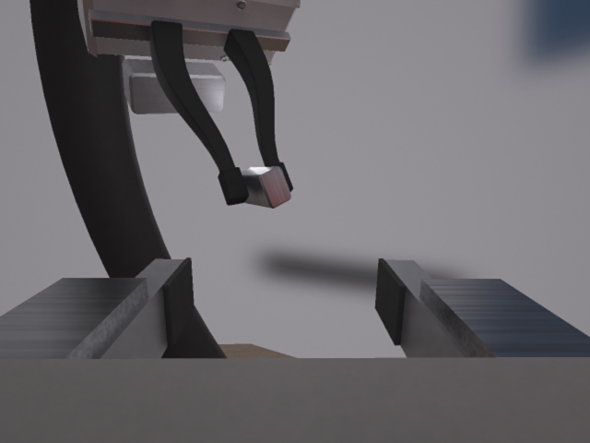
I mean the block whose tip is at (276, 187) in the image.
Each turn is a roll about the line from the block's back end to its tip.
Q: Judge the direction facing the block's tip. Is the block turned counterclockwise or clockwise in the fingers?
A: Counterclockwise
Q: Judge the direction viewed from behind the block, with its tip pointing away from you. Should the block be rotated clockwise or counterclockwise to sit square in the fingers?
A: Counterclockwise
